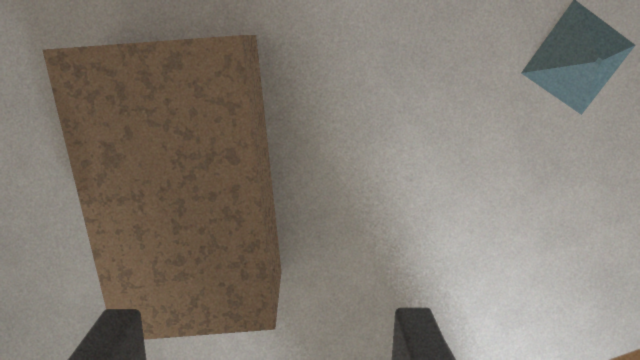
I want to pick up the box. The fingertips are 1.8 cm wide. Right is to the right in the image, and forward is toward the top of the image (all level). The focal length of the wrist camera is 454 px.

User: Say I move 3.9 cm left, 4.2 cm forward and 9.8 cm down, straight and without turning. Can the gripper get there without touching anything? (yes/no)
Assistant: no
